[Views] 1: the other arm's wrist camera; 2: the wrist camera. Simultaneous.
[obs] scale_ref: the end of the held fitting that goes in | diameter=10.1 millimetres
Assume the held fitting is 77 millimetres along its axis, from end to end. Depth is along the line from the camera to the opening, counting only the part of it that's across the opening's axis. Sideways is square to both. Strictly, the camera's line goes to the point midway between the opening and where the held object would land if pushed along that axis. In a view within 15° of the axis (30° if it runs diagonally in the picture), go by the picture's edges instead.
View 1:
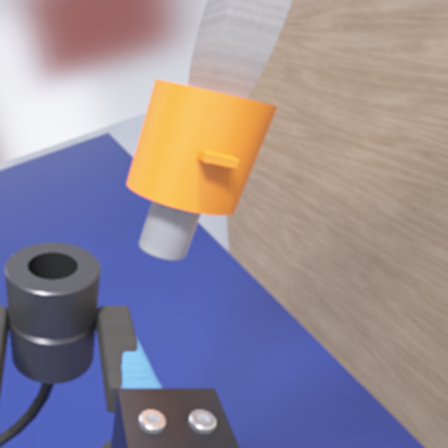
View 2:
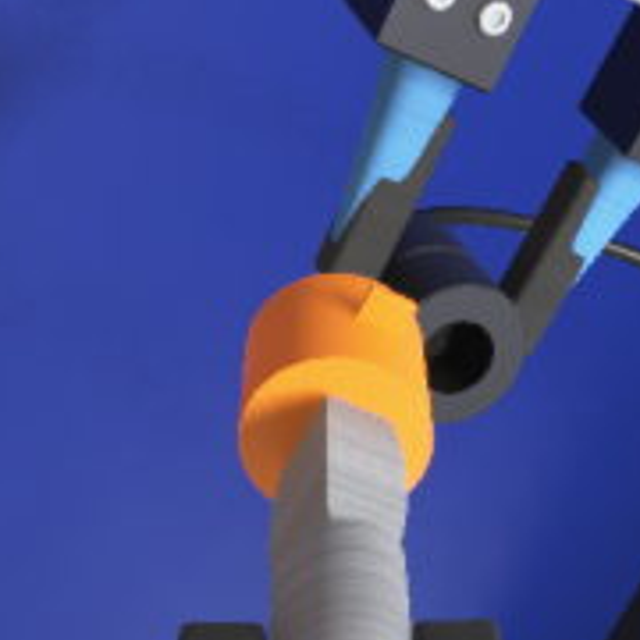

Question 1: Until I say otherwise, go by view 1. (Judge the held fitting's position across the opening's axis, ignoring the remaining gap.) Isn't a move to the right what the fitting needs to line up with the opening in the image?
No
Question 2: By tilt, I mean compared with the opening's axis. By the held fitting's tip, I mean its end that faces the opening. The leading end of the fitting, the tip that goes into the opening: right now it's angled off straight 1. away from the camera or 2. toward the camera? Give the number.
2
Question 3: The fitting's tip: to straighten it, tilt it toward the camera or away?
Away, by 10°.
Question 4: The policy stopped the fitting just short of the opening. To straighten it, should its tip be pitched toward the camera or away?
Its tip should be pitched away from the camera.
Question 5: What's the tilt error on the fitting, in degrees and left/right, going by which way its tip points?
10° left
